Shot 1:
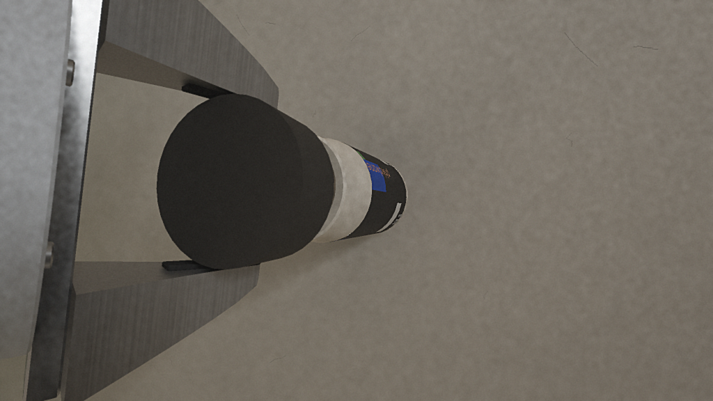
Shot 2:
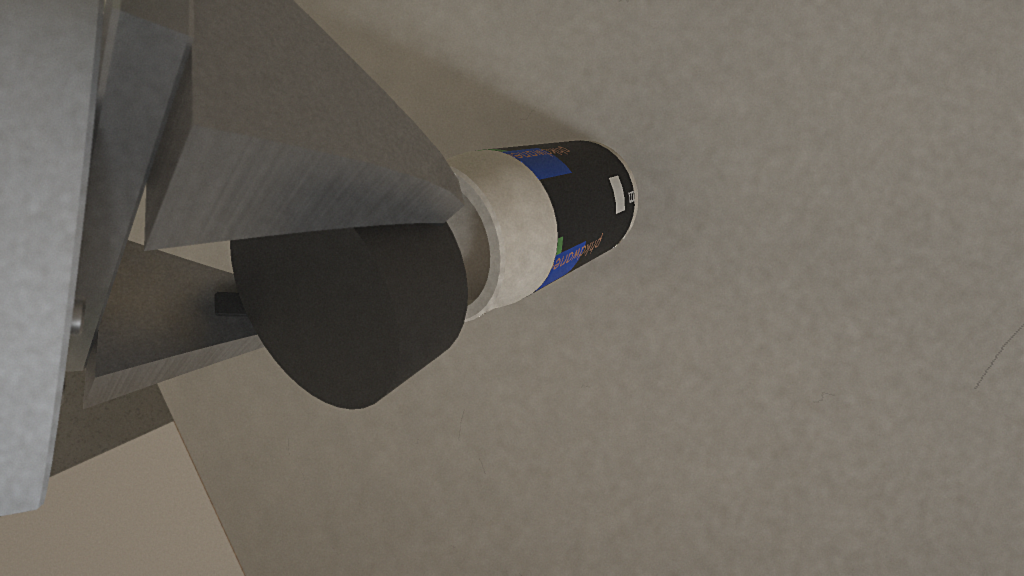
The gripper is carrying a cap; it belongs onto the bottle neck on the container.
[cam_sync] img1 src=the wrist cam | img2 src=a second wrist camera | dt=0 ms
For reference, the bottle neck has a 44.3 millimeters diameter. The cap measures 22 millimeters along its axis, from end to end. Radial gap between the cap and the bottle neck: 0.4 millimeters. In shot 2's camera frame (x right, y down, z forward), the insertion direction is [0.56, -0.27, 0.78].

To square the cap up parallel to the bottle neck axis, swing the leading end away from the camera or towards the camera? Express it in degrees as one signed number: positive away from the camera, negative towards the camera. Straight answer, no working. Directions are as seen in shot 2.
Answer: -2

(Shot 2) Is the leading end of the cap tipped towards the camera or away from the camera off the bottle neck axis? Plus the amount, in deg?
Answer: 2° away

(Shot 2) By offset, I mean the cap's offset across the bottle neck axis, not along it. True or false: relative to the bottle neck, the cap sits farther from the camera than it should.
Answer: True

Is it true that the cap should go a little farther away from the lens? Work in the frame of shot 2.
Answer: No
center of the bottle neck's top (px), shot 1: (294, 186)
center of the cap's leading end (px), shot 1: (267, 186)
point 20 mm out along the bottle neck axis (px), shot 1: (261, 182)
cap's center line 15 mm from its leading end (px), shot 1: (239, 182)
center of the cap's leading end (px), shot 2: (383, 268)
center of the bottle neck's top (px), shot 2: (435, 246)
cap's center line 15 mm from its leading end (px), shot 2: (333, 290)
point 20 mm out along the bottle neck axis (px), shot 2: (377, 265)
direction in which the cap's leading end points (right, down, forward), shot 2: [0.50, -0.33, 0.80]
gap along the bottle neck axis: 18.0 mm
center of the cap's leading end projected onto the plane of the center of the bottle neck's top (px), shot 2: (435, 251)
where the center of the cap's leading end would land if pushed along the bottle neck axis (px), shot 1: (296, 190)

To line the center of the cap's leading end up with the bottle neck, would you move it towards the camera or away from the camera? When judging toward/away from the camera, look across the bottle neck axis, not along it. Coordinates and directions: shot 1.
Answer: away
